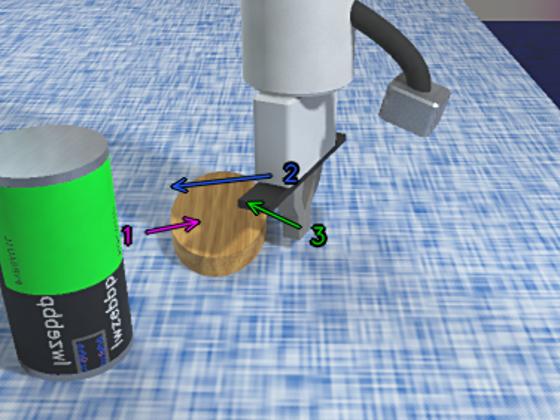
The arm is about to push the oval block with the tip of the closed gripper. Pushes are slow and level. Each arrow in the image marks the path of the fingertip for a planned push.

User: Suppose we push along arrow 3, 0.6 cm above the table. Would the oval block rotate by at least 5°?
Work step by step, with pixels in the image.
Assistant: The push goes from (299, 227) to (248, 203).
In the image, it goes mostly left.
The center of mass is at (219, 218).
The push's line passes above the center of mass.
Pushing left, above the center of mass, turns it counterclockwise.
Answer: Yes.
